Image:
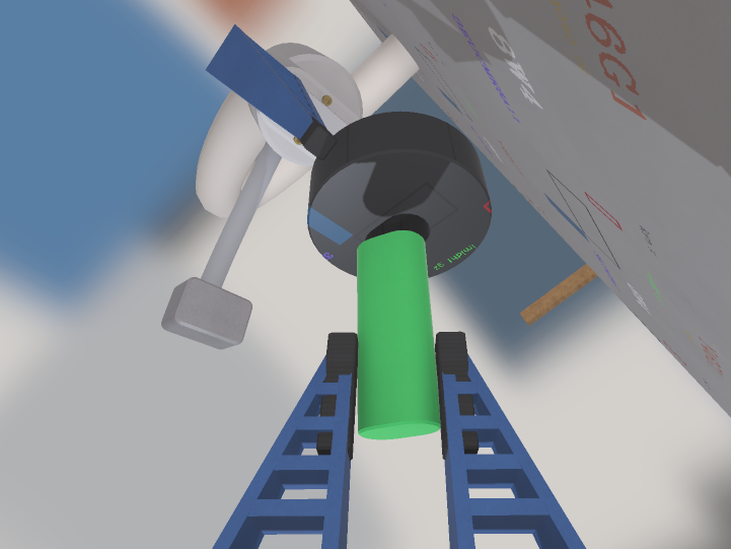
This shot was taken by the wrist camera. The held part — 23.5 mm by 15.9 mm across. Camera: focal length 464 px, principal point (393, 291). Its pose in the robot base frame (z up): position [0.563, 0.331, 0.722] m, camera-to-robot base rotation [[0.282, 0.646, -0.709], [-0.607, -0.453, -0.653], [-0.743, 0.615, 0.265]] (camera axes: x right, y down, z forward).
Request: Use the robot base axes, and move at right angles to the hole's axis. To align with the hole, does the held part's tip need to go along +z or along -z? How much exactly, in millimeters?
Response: +z, 5 mm
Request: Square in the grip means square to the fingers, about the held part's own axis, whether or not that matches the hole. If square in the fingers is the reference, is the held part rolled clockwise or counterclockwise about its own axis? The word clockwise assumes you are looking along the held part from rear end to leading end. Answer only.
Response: Counterclockwise
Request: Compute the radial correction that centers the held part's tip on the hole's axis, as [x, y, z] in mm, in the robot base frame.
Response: [-1.5, -11.5, 4.7]
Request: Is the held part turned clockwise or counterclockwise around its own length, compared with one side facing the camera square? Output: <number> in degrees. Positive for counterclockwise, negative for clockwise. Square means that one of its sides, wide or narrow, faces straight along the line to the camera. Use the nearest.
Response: 24.0
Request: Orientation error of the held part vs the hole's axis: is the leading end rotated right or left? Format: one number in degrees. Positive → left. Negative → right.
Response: -0.8
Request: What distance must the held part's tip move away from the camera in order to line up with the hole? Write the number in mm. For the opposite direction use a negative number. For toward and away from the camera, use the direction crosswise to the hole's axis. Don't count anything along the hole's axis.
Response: 12
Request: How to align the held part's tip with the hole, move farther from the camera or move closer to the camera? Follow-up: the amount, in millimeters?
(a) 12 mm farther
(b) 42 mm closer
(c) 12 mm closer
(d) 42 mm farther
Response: a
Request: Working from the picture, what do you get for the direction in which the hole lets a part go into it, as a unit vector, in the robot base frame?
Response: [-0.96, 0.00, -0.30]
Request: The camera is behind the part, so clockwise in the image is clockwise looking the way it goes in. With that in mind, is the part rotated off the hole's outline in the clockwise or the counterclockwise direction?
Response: It's rotated off in the clockwise direction.
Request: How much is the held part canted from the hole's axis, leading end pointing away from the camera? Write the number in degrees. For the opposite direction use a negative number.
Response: -7.6
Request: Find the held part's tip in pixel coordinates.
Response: (390, 246)
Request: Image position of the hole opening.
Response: (397, 237)
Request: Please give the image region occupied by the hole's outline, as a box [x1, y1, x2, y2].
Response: [364, 213, 430, 259]
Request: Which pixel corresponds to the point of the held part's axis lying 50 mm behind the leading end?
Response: (397, 392)
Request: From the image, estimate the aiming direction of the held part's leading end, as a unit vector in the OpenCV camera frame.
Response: [-0.04, -0.87, 0.49]
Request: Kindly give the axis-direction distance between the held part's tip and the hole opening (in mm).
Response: 15 mm
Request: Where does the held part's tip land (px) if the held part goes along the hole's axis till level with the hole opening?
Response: (388, 214)
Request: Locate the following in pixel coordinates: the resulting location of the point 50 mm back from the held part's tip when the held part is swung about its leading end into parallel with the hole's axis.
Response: (399, 383)
